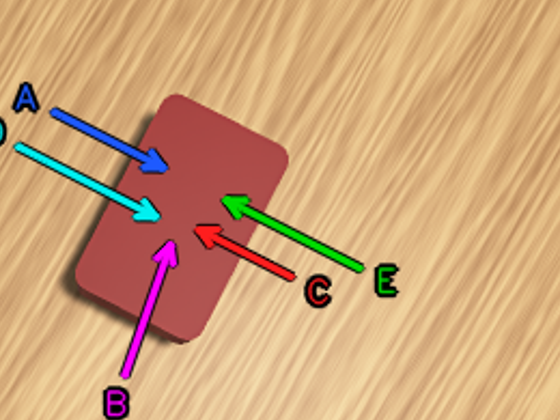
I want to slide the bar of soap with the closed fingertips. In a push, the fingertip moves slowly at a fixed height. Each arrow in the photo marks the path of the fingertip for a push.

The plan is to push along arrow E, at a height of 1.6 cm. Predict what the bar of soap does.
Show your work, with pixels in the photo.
The push goes from (360, 268) to (226, 200).
In the photo, it goes mostly left.
The center of mass is at (178, 223).
The push's line passes above the center of mass.
Pushing left, above the center of mass, turns it counterclockwise.
Answer: It slides, and turns counterclockwise by about 15° (seen from above).
